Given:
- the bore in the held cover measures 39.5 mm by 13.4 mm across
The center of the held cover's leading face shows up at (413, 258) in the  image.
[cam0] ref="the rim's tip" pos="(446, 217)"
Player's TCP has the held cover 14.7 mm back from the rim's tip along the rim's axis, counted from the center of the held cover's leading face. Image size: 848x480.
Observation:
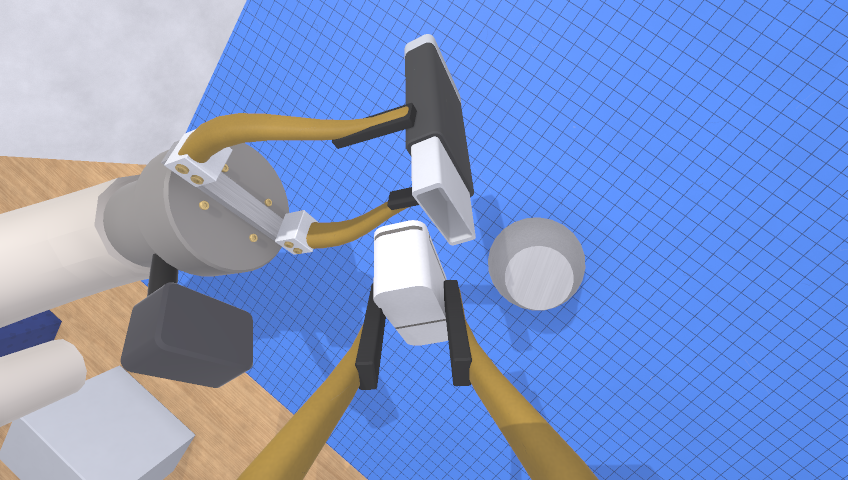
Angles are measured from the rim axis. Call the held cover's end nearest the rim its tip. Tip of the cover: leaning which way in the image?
Left

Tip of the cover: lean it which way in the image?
Right

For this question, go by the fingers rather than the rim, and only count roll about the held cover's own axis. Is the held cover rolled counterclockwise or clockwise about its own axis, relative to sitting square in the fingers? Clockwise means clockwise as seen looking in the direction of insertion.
Counterclockwise

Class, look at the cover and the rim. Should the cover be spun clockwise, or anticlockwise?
anticlockwise

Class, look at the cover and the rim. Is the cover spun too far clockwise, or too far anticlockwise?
clockwise

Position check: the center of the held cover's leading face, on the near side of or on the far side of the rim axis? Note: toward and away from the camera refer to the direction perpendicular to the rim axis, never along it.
Far side

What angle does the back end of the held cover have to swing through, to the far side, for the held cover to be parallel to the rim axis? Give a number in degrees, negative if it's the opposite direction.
2

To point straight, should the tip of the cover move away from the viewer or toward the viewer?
toward

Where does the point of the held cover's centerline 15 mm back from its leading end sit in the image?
(416, 294)

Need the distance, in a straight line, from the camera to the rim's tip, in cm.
14.1 cm

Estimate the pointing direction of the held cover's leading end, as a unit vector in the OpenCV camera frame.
[-0.07, -0.80, 0.60]

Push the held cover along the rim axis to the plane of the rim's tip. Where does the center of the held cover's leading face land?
(413, 227)

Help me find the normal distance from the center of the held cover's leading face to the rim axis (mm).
13.9 mm
